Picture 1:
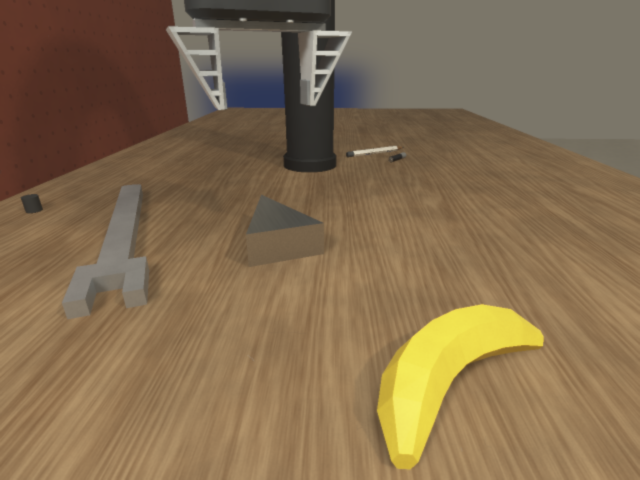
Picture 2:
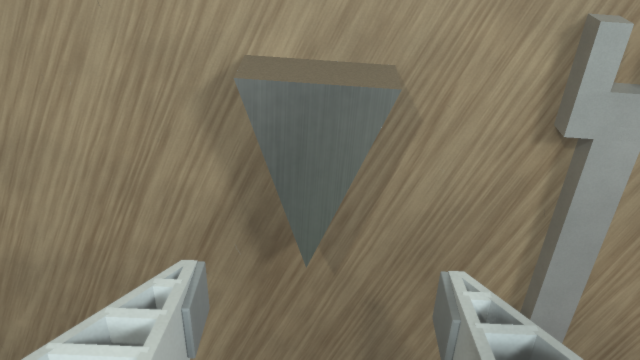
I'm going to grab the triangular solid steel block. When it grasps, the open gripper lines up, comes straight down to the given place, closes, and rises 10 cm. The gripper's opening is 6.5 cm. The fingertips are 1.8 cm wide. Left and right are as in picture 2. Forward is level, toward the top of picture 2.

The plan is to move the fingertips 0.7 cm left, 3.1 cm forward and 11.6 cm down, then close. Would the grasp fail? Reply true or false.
true

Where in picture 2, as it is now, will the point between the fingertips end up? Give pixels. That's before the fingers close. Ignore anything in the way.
(313, 56)
